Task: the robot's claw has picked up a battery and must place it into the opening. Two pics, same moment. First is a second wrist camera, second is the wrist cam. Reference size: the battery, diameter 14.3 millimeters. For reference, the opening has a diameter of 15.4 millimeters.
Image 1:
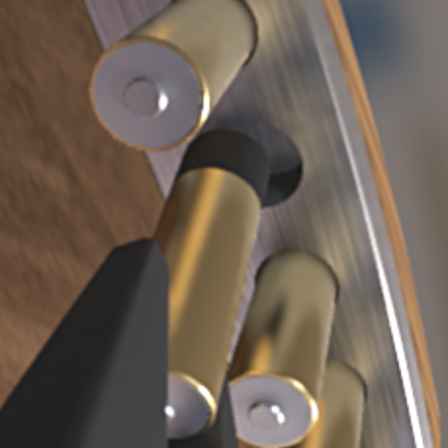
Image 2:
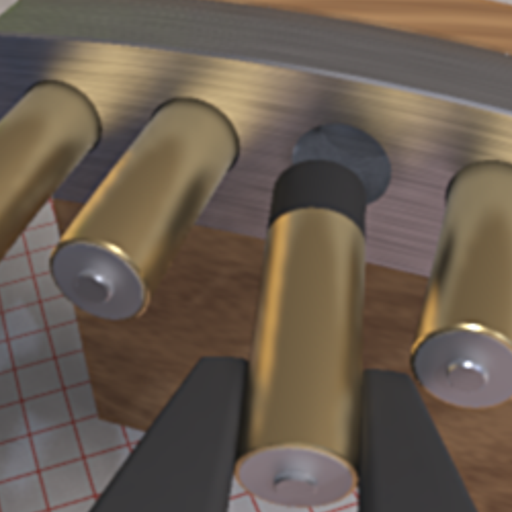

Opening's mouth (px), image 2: (341, 167)
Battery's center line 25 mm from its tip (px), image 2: (309, 315)
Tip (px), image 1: (226, 164)
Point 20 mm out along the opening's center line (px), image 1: (235, 218)
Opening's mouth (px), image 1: (257, 166)

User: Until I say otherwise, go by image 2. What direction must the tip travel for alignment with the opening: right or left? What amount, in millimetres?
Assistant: 1.4 mm right

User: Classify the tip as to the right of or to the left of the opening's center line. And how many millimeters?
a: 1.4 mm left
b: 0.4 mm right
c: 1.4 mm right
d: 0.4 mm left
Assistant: a
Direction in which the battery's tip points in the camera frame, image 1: [0.23, -0.75, 0.62]
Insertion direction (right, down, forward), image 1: [0.27, -0.59, 0.76]
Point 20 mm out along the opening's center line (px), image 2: (307, 247)

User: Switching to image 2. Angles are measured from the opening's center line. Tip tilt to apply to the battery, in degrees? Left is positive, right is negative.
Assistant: -12°

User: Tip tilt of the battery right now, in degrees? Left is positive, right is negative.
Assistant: +12°
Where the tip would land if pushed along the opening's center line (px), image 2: (323, 185)
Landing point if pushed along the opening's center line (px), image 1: (229, 158)

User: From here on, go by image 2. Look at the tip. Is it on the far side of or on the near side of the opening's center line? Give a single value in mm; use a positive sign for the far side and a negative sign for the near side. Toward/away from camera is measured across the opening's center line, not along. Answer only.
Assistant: 4.5
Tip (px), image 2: (319, 195)
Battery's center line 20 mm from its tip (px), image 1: (203, 242)

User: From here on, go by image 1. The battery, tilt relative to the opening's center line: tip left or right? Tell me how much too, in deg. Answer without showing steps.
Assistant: 6° left

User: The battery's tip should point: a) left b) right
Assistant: b
